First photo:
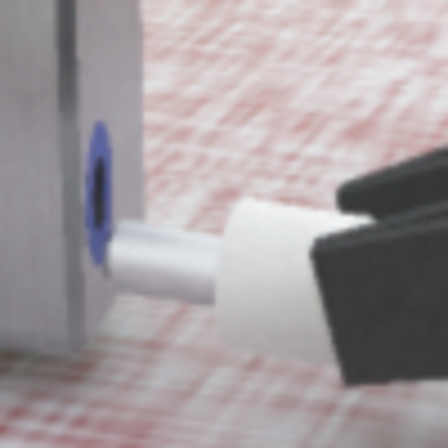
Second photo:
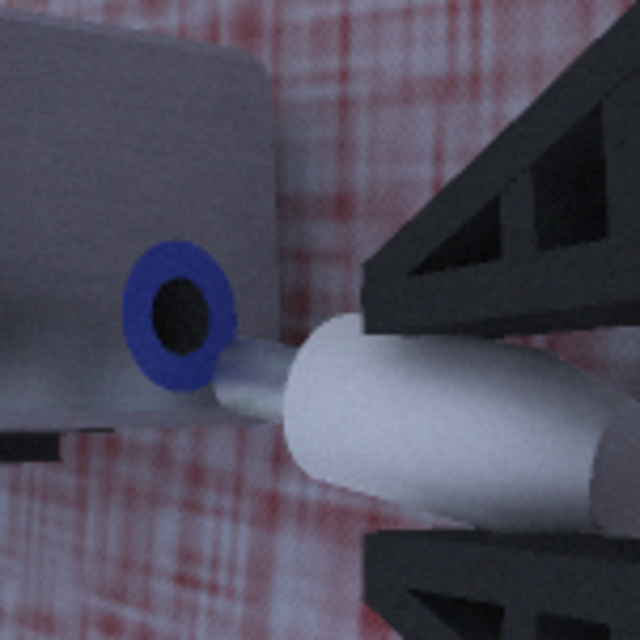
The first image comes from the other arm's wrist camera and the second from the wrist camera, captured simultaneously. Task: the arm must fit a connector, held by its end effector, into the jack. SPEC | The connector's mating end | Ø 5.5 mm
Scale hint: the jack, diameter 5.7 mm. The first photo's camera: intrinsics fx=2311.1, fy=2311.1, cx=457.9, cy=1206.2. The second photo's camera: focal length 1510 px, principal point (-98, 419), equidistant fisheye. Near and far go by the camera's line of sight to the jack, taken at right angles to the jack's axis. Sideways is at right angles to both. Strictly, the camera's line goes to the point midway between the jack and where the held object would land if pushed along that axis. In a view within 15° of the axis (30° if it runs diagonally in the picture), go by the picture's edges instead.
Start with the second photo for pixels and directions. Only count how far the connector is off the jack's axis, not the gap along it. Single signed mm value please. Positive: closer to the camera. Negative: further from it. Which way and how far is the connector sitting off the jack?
-3
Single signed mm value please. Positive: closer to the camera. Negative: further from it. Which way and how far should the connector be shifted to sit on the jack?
3
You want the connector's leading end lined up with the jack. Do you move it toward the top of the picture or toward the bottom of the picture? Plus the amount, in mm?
up, 4 mm
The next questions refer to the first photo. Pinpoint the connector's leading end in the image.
(111, 254)
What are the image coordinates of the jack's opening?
(99, 194)
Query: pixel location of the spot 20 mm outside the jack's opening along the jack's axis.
(341, 216)
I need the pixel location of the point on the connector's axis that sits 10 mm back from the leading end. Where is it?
(227, 273)
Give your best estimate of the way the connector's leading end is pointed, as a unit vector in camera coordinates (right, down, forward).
[-0.96, -0.22, 0.16]
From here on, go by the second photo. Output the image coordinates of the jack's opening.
(180, 316)
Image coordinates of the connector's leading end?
(233, 372)
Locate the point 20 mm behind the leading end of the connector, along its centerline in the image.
(444, 422)
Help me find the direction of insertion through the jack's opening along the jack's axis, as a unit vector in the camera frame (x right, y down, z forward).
[-0.51, 0.01, 0.86]
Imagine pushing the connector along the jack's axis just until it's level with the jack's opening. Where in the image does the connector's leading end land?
(217, 373)
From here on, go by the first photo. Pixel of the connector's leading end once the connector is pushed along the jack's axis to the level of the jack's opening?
(90, 252)
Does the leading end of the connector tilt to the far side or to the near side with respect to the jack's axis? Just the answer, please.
far side
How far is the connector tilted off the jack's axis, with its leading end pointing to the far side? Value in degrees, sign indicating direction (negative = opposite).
11
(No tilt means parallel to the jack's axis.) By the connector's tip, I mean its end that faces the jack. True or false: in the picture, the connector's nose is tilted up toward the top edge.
True
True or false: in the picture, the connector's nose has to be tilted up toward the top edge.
False
